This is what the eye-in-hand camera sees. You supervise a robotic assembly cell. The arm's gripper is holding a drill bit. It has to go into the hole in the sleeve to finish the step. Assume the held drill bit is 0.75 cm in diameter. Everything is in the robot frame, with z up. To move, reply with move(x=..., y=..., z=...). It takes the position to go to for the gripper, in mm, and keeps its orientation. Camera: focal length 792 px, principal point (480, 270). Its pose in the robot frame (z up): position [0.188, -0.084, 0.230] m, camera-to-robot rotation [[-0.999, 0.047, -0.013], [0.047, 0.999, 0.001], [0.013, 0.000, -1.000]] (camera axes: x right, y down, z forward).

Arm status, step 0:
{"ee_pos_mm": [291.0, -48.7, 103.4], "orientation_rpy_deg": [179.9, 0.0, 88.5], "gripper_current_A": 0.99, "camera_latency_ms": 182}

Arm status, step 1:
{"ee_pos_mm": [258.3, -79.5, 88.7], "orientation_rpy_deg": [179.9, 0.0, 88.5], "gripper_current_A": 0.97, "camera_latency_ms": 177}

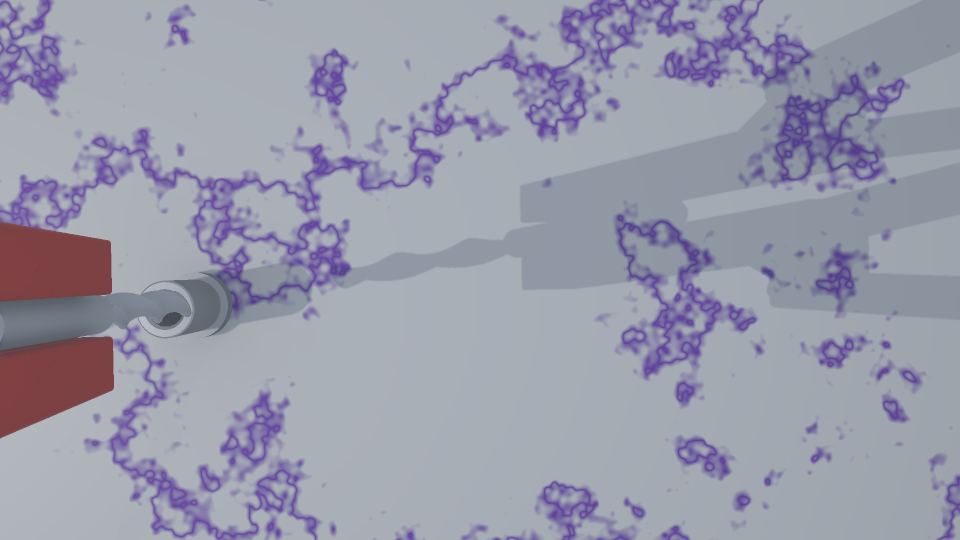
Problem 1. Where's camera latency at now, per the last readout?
177 ms

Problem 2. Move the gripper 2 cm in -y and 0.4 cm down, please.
move(x=258.3, y=-99.5, z=84.7)

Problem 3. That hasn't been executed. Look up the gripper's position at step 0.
[291.0, -48.7, 103.4]
